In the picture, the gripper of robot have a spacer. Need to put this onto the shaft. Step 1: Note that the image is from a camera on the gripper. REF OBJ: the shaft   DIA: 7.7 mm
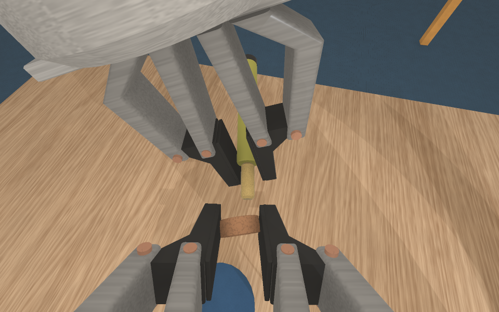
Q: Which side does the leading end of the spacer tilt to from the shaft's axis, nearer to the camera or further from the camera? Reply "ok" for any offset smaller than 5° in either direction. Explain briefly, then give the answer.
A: If it were straight, the spacer would be seen about 84° from end-on
It's seen about 84° from end-on
Its tail end leans 84 - 84 = 0°
Answer: ok
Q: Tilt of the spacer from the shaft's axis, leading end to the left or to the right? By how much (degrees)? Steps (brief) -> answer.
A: Leading end at (238, 218)
10 mm back along its center line: (241, 240)
If it were straight, that would be at (238, 240)
The difference has a component of 3.0 px to the right
At about 2.12 px/mm, that's 3.0 / 2.12 = 1.4 mm
Its tail end leans asin(1.4 / 10) = 8° that way, so its leading end points to the left
Answer: 8° left
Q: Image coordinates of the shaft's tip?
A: (247, 199)
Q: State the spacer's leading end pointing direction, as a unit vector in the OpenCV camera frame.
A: [-0.14, -0.91, 0.38]
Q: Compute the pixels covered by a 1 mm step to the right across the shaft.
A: 1.8
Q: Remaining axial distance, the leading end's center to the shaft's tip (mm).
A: 10.9 mm
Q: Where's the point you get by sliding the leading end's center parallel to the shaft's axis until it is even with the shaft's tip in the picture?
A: (239, 196)
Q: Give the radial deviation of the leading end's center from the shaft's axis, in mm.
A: 9.4
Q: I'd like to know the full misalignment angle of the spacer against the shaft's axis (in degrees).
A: 8
